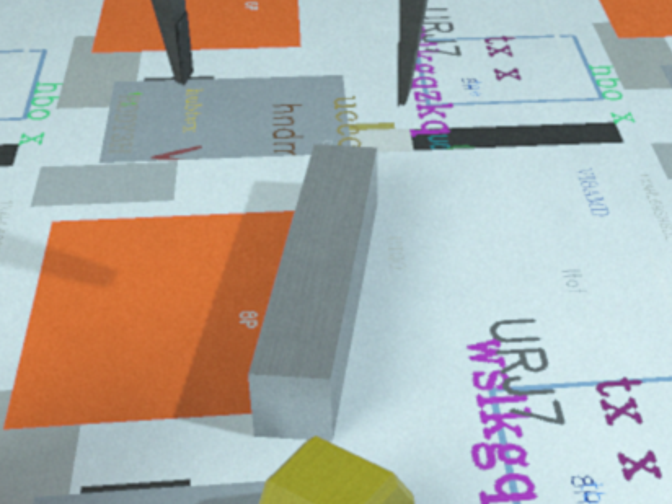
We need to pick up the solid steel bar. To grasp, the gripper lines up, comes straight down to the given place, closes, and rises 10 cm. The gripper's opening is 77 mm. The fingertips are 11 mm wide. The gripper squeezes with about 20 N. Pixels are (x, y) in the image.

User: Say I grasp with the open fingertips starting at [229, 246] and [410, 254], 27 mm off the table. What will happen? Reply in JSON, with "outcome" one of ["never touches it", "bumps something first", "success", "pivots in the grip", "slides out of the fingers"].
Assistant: {"outcome": "success"}
